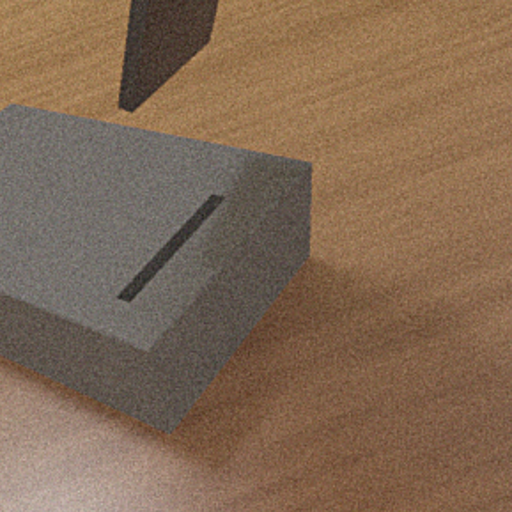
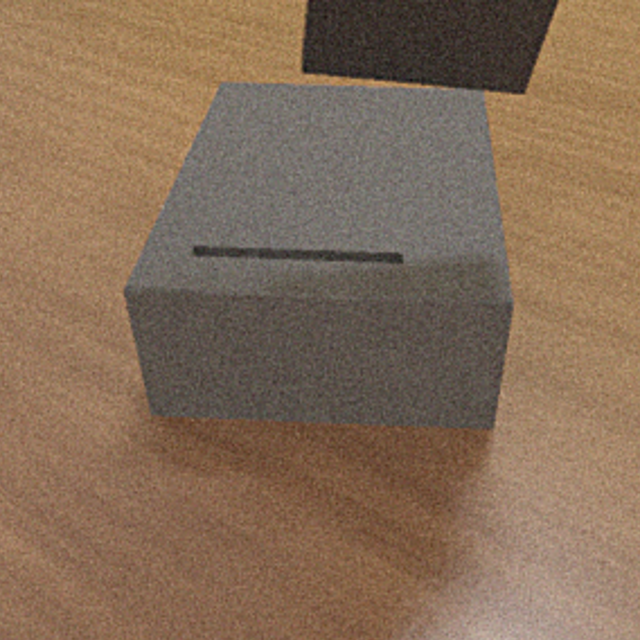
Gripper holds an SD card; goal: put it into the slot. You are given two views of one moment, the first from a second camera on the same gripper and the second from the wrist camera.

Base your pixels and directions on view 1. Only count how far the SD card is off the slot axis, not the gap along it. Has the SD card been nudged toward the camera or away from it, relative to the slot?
Away from it
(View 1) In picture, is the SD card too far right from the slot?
Yes
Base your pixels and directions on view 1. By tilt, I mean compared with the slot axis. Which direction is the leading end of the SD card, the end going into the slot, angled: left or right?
left
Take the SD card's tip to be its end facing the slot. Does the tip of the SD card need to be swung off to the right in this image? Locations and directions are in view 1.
Yes.
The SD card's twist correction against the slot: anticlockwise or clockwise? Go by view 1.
The twist correction is clockwise.
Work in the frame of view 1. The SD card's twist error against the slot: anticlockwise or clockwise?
The twist error is anticlockwise.
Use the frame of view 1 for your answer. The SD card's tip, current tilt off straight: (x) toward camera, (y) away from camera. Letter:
y
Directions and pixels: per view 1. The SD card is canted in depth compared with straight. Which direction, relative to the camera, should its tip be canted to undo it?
Toward the camera
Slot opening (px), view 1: [173, 245]
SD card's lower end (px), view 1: [166, 73]
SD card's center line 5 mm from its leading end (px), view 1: [174, 33]
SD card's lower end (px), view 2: [414, 79]
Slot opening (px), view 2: [297, 254]
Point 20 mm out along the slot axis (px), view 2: [287, 62]
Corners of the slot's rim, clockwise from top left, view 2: [194, 245], [403, 253], [403, 263], [190, 256]
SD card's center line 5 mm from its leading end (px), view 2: [425, 33]
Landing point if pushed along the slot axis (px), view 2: [406, 230]
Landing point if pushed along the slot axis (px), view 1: [183, 185]
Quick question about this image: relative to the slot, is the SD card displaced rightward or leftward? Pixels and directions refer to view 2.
It's displaced rightward.
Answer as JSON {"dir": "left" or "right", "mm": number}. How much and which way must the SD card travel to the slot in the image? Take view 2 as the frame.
{"dir": "left", "mm": 13}
